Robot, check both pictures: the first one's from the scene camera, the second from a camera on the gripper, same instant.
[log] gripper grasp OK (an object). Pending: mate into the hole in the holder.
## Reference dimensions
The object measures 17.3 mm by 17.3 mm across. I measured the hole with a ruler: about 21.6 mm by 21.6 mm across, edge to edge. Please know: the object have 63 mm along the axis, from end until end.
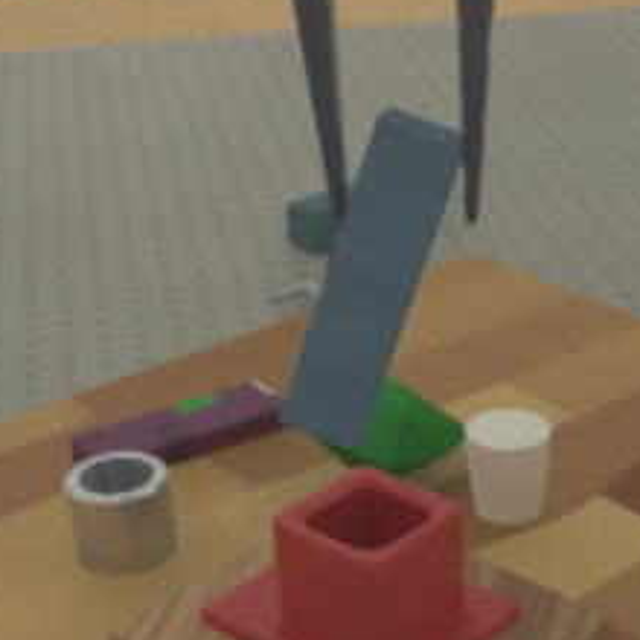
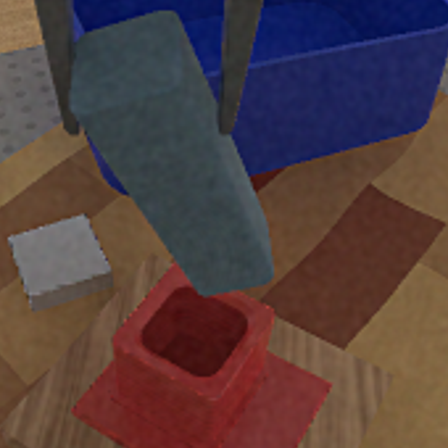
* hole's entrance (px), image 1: (367,511)
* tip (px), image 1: (323,423)
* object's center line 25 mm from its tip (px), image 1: (361,312)
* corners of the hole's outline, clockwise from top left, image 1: (294,516), (364,475), (440,507), (371,550)
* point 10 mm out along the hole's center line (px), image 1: (365,470)
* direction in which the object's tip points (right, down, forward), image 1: [-0.34, 0.87, 0.36]
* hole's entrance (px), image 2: (195,326)
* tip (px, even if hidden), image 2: (232,256)
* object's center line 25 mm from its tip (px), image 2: (199,195)
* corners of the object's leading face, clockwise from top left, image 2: (195,232), (263,217), (272,281), (199,296)
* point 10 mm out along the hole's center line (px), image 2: (196,302)
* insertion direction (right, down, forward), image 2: [0.01, 0.71, 0.70]
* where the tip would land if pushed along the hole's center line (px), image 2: (225,314)
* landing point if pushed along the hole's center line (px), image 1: (330,518)
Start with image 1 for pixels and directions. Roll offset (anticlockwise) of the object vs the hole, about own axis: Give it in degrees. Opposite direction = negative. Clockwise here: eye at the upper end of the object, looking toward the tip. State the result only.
+34
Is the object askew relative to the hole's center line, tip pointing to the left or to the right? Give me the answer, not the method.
left
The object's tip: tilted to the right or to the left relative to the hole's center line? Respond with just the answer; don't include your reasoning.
left
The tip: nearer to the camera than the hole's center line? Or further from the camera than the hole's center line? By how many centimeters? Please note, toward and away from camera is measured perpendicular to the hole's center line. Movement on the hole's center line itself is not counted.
0.18 cm nearer
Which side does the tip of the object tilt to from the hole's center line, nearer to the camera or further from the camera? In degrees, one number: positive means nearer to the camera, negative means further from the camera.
+5
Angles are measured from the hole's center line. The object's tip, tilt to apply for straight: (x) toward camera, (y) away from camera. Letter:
y
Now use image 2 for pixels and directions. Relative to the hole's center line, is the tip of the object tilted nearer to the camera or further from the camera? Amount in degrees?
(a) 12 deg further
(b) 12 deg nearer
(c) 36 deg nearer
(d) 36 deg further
a
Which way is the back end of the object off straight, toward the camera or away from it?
Toward the camera, by 12°.
